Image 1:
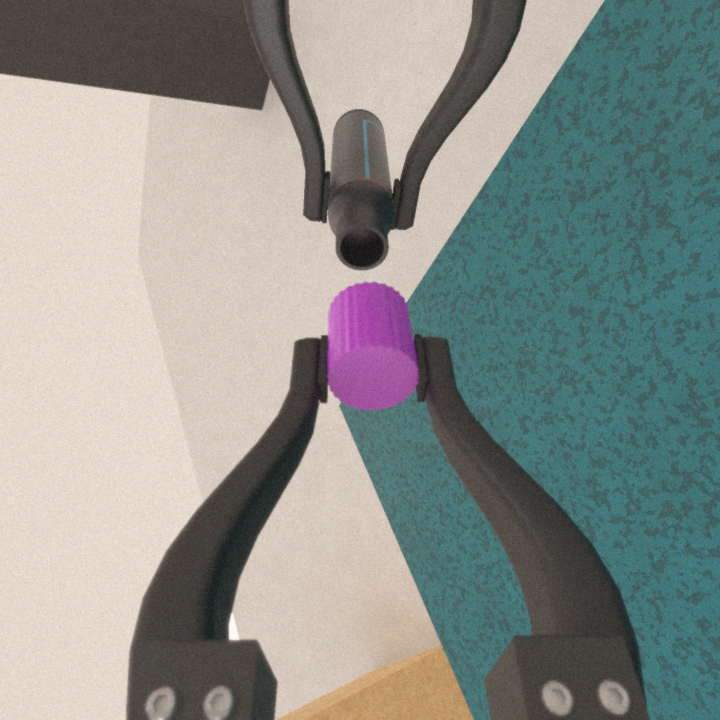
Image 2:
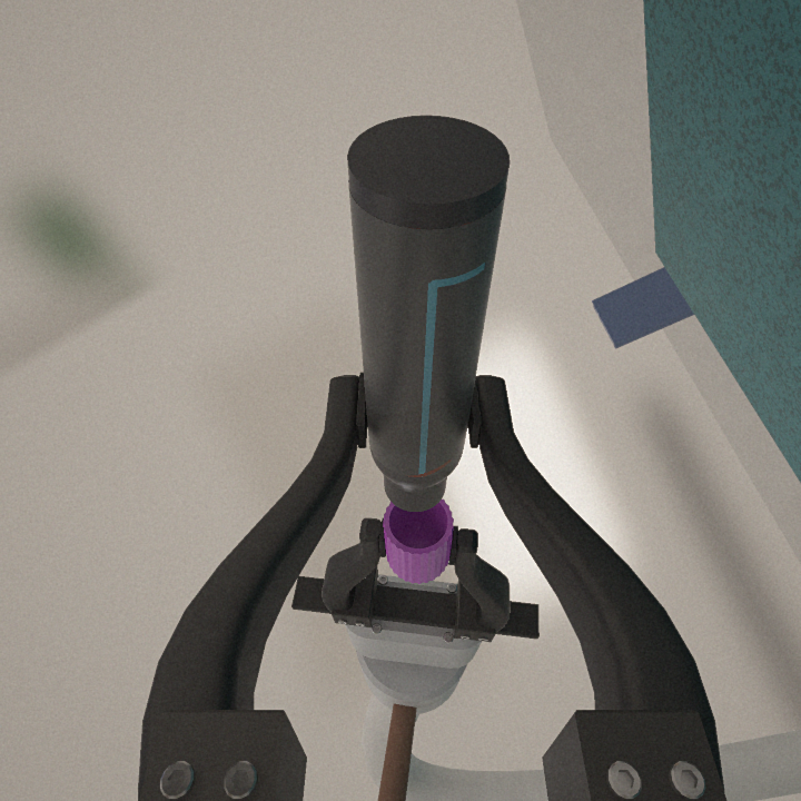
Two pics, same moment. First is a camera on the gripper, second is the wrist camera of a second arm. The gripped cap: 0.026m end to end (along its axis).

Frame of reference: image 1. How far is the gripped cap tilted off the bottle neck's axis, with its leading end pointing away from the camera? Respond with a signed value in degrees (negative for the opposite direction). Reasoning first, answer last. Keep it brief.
If it were straight, the gripped cap would be seen about 38° from end-on
It's seen about 38° from end-on
Its rear end leans 38 - 38 = 0°
=> 0
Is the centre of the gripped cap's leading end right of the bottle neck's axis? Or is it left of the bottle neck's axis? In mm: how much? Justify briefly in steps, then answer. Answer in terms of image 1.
Leading end at (368, 314), bottle neck at (362, 248)
Gap along the axis ≈ 30.2 mm
Pushed straight on, it lands at (366, 257)
Its miss has a component of 3.8 px right
Scale that way ≈ 3.07 px/mm
Offset = 3.8 / 3.07 = 1.2 mm
=> right, 1.2 mm
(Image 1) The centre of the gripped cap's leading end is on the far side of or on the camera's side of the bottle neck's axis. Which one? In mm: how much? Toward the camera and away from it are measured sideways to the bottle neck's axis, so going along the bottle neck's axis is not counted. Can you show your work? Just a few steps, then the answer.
Image 1: leading end at (368, 314), bottle neck at (362, 248)
Image 2: leading end at (418, 520), bottle neck at (414, 484)
Let g be the gap along the axis, d the offset away from image 1's camera, and s the offset to the right in image 1
s ≈ 1.3 mm
In image 1 it looks 18.6 mm out along the axis: 0.52 g + 0.86 d - 0.01 s = 18.6
In image 2 it looks 11.7 mm out along the axis: 0.48 g - 0.87 d + 0.09 s = 11.7
Solving: g = 30.2 mm, d = 3.4 mm
=> far side, 3.4 mm
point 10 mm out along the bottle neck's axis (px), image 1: (362, 265)
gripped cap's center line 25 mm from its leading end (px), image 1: (373, 376)
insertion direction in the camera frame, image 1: [-0.01, -0.68, 0.73]
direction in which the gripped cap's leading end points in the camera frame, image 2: [-0.02, -0.61, -0.80]
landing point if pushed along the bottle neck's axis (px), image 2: (421, 474)
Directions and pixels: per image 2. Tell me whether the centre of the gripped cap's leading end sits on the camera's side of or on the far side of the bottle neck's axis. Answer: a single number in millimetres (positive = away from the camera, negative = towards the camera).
3.4
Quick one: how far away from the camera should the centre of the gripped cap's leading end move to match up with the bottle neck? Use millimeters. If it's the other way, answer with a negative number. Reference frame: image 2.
-3.4
